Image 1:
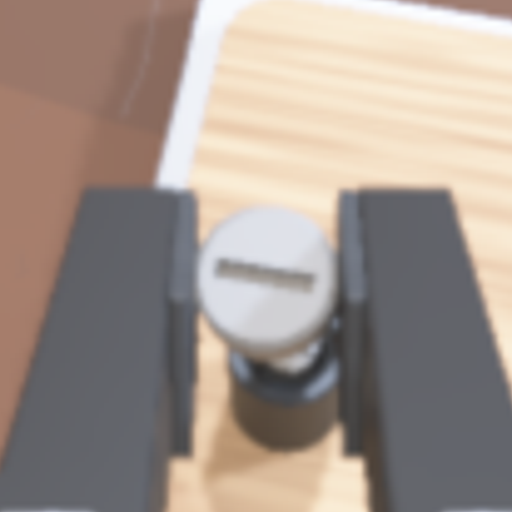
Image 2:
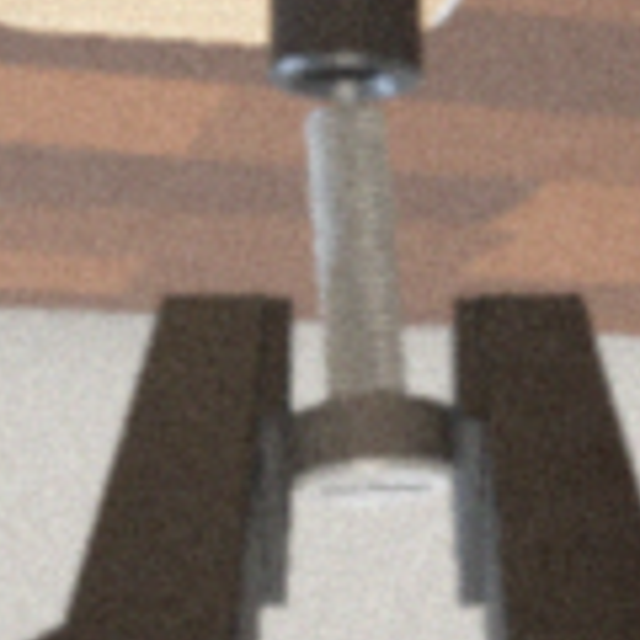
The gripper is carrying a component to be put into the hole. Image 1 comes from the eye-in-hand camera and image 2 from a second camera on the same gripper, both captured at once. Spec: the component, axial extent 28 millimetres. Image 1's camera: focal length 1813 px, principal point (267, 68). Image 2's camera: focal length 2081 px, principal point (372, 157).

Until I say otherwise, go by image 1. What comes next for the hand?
Tilt the component's rear end 4 degrees to the right and 8 degrees away from the viewer, pivoting on its tip. Then push it straight in.
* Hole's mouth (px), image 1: (288, 344)
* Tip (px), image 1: (288, 339)
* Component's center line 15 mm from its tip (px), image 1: (276, 307)
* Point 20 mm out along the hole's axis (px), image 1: (290, 268)
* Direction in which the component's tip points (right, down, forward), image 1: [0.08, 0.32, 0.95]
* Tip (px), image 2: (345, 116)
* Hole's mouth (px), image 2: (345, 82)
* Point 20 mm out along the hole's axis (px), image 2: (345, 350)
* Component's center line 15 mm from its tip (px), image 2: (361, 309)
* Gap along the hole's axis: 3 mm
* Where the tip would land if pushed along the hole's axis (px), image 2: (346, 81)
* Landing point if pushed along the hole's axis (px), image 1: (288, 348)

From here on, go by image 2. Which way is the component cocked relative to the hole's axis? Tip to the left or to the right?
Left

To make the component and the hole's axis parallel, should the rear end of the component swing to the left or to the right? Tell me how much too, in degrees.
4 degrees left

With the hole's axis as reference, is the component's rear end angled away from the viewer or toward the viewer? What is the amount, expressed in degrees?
8 degrees toward

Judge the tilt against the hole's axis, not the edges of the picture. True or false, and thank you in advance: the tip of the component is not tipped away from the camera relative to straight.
False
